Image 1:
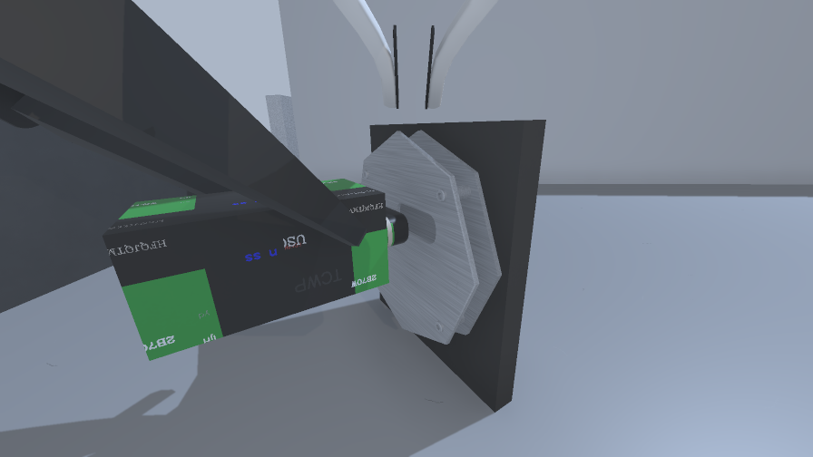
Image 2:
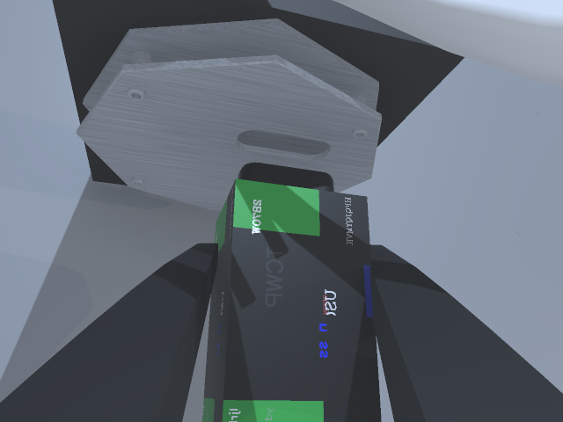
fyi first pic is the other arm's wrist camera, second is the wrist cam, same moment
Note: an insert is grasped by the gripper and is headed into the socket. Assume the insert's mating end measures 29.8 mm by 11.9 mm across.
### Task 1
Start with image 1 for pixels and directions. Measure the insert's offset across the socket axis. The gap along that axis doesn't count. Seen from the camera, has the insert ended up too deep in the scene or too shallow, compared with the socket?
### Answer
Too shallow
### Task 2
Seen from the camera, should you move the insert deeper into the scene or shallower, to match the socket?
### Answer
Deeper
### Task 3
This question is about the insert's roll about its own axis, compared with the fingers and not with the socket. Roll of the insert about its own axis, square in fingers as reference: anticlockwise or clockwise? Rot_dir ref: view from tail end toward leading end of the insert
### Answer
clockwise
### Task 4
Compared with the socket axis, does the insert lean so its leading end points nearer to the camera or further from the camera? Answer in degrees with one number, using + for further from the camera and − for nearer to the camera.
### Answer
0
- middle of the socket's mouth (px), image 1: (414, 222)
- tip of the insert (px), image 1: (390, 221)
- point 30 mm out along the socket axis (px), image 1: (349, 236)
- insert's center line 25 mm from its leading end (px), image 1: (331, 233)
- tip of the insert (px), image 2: (286, 175)
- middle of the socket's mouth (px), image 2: (283, 146)
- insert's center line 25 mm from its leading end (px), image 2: (285, 252)
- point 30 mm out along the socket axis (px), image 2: (282, 233)
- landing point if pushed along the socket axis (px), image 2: (286, 141)
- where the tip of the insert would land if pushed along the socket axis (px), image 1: (414, 216)
